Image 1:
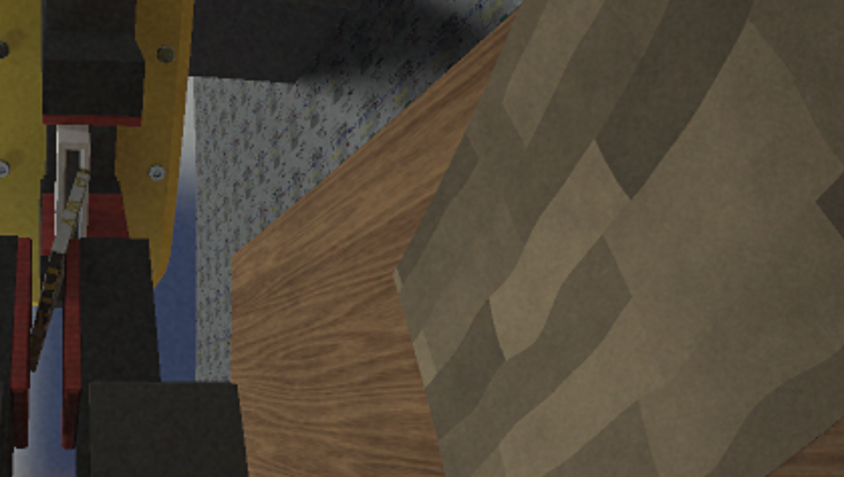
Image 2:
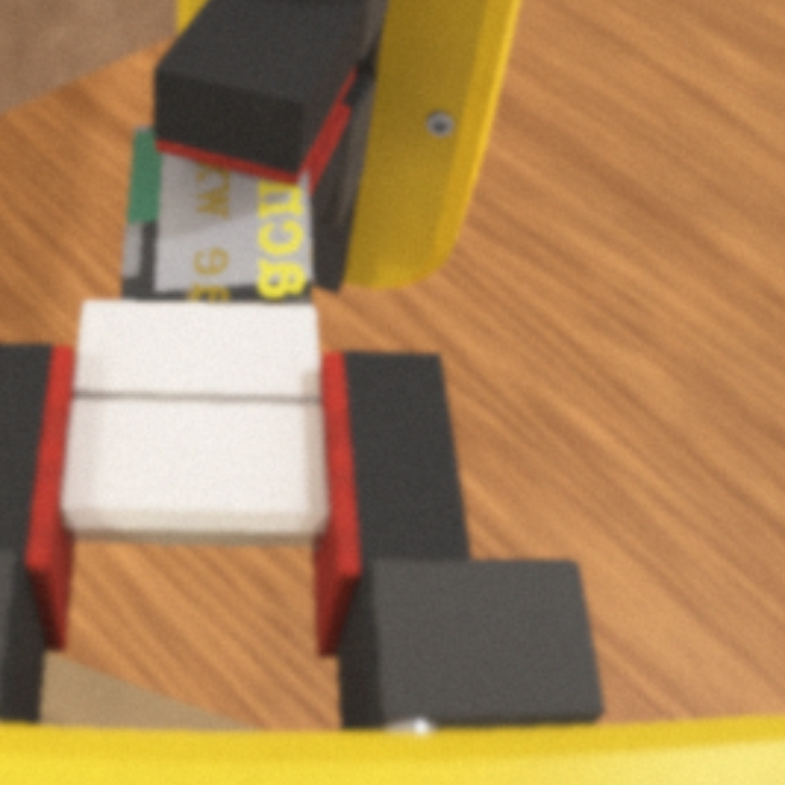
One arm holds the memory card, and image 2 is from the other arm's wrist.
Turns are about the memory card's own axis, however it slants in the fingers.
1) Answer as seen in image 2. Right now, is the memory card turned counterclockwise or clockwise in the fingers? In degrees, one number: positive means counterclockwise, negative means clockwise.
11

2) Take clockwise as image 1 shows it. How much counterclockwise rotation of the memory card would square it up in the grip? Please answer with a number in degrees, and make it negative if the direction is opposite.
11

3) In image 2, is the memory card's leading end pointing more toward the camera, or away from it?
Toward
